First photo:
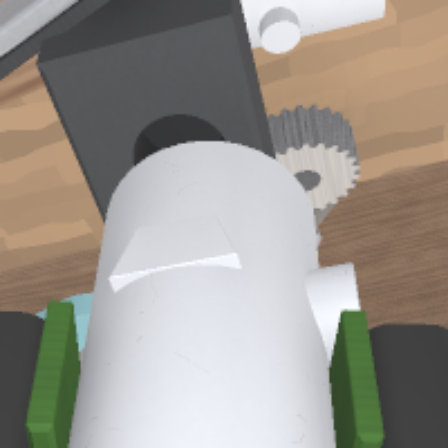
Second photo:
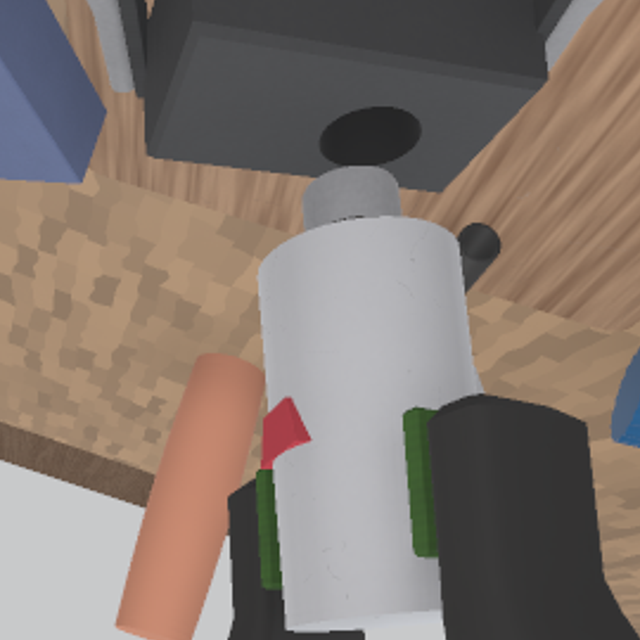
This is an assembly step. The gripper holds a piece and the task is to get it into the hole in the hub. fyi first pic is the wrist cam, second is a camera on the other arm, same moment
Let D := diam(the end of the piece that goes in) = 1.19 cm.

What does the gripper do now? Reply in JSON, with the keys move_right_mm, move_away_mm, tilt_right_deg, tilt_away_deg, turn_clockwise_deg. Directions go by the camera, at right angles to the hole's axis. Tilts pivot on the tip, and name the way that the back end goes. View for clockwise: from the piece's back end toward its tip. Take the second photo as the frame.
{"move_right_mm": 2.9, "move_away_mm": -2.7, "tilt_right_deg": -1, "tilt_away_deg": 0, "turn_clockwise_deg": 0}
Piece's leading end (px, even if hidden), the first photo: (211, 184)
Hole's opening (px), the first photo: (181, 158)
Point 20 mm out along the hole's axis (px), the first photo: (175, 261)
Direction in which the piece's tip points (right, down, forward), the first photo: [0.03, -0.76, 0.65]
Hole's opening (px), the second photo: (369, 138)
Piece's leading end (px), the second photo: (349, 191)
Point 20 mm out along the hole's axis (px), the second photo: (382, 295)
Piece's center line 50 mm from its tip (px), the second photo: (389, 595)
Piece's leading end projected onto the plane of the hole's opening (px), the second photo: (346, 154)
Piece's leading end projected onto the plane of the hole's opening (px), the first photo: (212, 161)
